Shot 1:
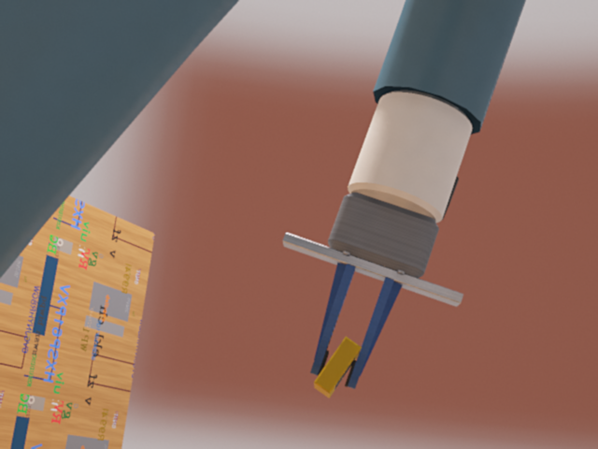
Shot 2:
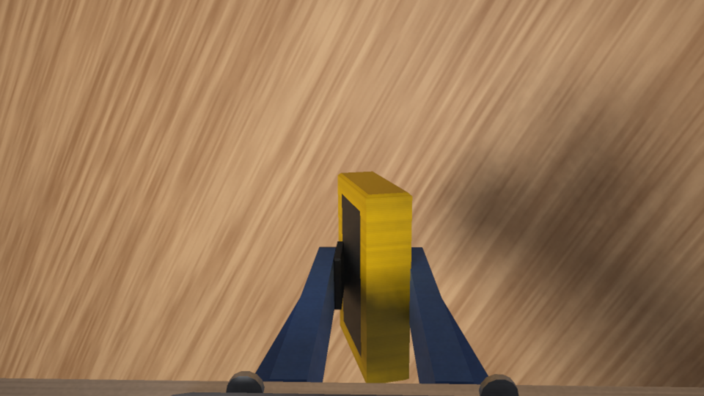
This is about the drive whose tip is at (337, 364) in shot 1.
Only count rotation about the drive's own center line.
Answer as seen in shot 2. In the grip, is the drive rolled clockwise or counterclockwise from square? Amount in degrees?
counterclockwise, 15°
